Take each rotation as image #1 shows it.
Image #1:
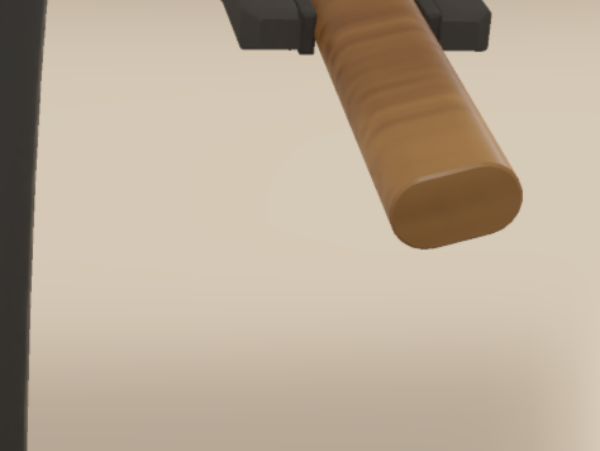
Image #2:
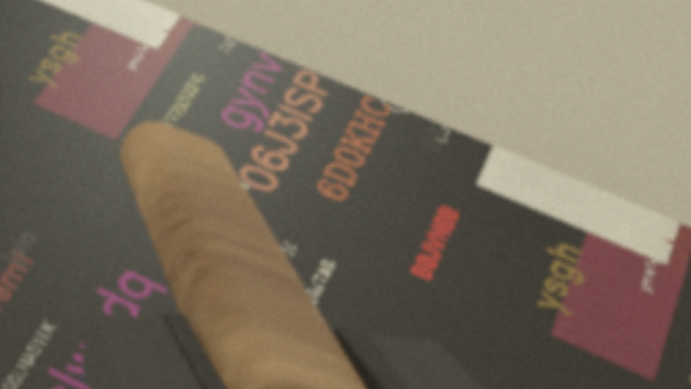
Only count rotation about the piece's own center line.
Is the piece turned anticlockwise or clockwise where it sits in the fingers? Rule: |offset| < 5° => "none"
Anticlockwise
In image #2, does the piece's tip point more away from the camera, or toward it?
Away
